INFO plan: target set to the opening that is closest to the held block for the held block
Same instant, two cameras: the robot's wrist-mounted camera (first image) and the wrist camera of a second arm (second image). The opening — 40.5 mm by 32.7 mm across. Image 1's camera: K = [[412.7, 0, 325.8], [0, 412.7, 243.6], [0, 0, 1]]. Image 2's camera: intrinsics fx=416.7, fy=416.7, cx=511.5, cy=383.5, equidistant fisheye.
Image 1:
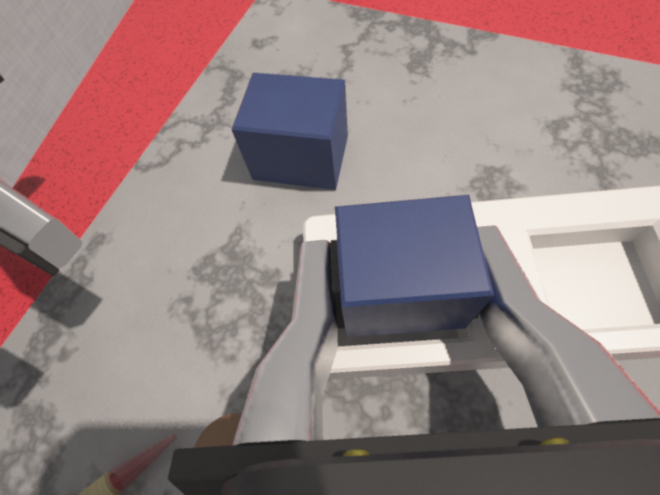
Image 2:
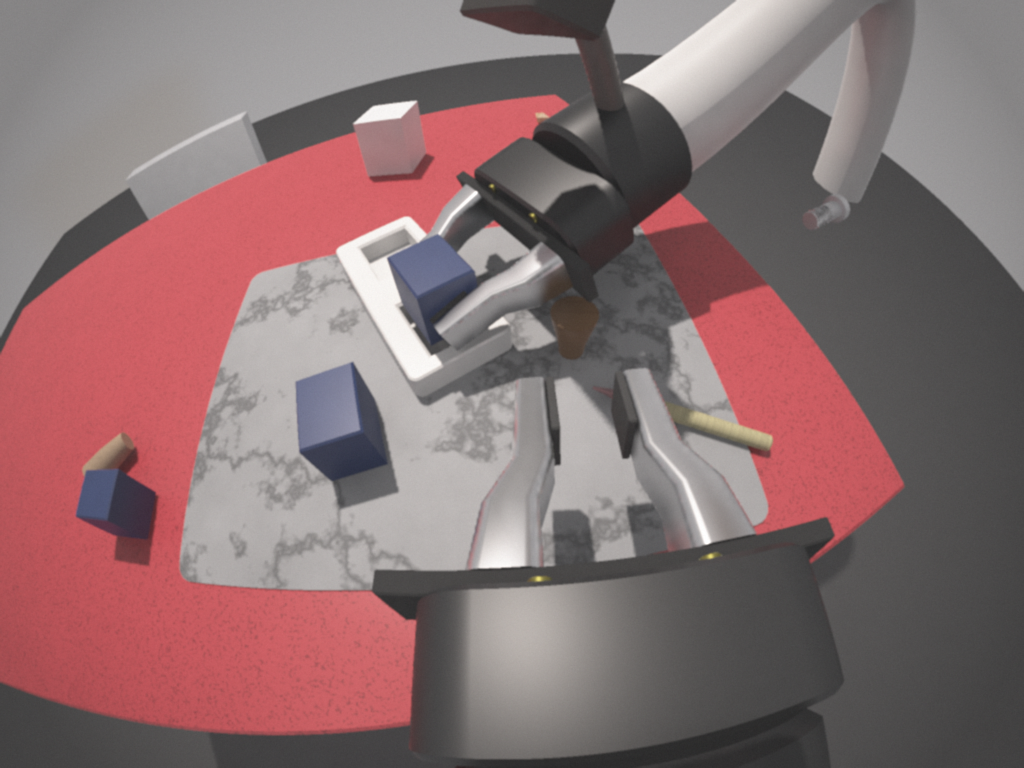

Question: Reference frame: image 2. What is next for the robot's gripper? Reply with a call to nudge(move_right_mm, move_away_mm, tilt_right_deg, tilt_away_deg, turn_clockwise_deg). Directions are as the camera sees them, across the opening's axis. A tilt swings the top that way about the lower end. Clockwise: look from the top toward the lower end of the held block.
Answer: nudge(0.3, -1.2, 0, 0, 0)
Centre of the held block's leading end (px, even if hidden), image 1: x=399, y=290
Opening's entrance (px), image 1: x=395, y=290
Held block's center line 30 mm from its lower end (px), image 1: x=408, y=251
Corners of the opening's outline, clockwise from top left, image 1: x=330, y=250, x=449, y=240, x=469, y=336, x=336, y=345
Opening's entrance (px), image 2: x=441, y=313
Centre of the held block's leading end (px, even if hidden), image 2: x=440, y=311
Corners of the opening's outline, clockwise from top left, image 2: x=397, y=305, x=451, y=278, x=489, y=322, x=430, y=354
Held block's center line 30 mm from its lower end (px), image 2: x=429, y=267
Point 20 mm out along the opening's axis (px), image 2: x=434, y=284
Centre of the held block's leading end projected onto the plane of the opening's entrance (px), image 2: x=440, y=312
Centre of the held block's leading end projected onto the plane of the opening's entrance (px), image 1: x=399, y=290
